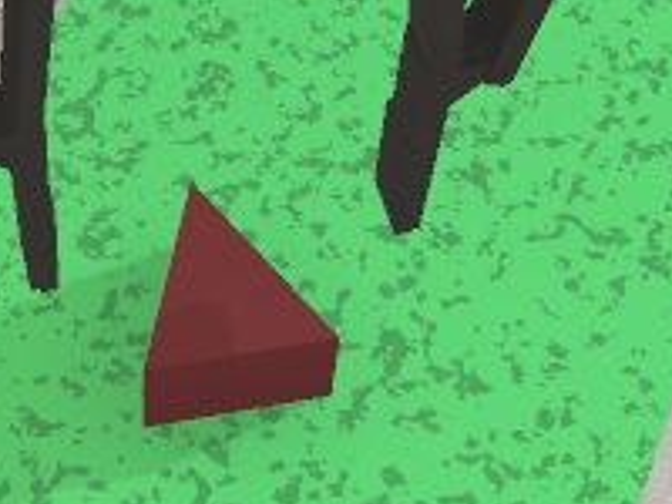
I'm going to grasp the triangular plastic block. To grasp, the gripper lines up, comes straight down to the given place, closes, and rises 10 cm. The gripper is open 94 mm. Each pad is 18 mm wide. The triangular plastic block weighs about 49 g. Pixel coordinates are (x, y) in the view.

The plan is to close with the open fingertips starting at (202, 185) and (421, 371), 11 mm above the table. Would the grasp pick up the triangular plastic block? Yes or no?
No
